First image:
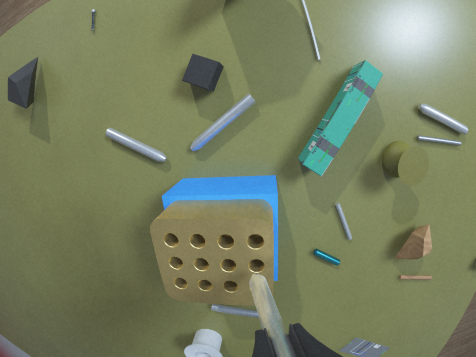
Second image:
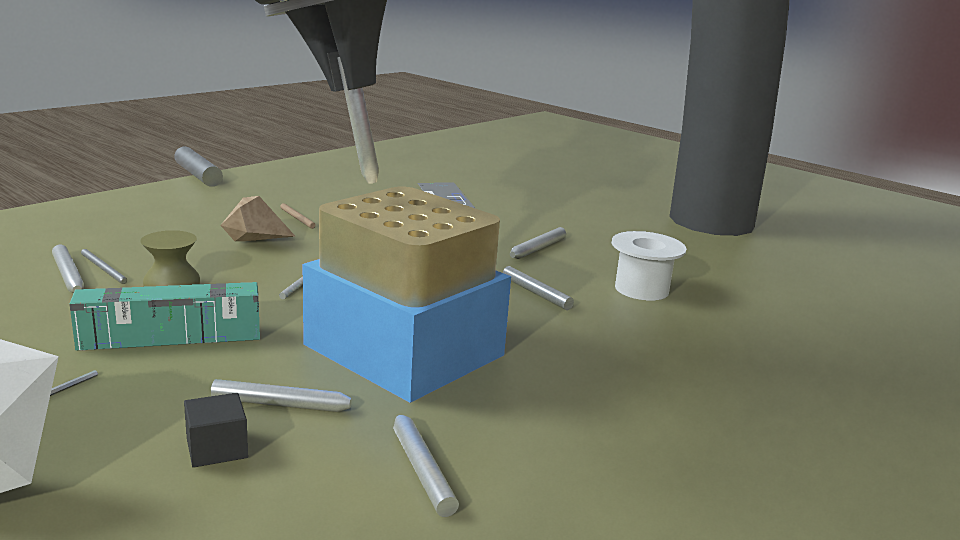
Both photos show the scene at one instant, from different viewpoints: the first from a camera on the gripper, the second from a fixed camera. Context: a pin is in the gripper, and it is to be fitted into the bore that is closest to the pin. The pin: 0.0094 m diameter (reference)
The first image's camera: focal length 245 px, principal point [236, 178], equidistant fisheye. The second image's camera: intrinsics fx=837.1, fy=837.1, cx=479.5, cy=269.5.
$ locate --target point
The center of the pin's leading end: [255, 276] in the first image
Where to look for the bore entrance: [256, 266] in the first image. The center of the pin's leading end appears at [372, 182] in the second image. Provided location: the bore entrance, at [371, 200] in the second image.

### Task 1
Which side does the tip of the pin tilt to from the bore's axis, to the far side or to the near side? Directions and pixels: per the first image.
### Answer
far side

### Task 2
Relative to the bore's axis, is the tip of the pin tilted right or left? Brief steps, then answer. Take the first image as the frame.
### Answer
Tip at [255, 276]
50 mm back along its center line: [277, 339]
If it were straight, that would be at [248, 347]
The difference has a component of 27.9 px right
At about 2.44 px/mm, that's 27.9 / 2.44 = 11.4 mm
Its rear end leans asin(11.4 / 50) = 13° that way, so its tip points left
Answer: left
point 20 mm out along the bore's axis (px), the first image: [254, 287]
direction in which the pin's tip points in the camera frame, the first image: [-0.11, -0.17, 0.98]
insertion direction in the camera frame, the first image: [0.13, -0.27, 0.96]
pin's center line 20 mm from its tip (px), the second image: [364, 145]
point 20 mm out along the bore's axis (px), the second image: [372, 163]
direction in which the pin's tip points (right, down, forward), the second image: [0.16, 0.94, 0.28]
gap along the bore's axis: 9.7 mm
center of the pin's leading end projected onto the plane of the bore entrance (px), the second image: [372, 200]
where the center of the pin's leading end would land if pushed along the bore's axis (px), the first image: [256, 266]
